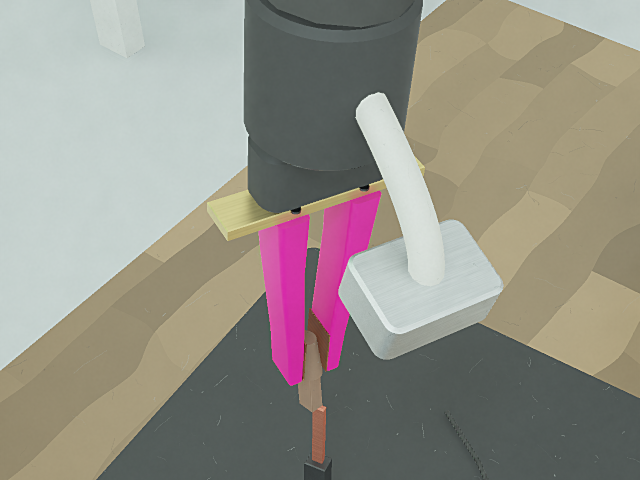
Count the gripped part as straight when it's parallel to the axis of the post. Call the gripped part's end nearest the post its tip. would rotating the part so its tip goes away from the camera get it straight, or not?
yes

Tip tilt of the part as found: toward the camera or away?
As found, the tip is tilted 5° toward the camera.

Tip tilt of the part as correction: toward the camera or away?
As correction, the tip should be tilted 5° away from the camera.

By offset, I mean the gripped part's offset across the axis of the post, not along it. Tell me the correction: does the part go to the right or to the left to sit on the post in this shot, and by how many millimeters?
To the right, 4.6 millimeters

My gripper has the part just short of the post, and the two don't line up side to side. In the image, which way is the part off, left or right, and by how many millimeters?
Left, 4.6 mm

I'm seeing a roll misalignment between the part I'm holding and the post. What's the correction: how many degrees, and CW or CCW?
21° CCW

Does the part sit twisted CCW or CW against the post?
It sits twisted 21° CW.

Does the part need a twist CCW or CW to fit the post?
It needs a 21° twist CCW.

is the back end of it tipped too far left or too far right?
left

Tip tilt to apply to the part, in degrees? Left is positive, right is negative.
+4°

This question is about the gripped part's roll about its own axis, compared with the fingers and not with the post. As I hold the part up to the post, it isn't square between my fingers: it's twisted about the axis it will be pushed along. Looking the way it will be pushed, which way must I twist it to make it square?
Clockwise
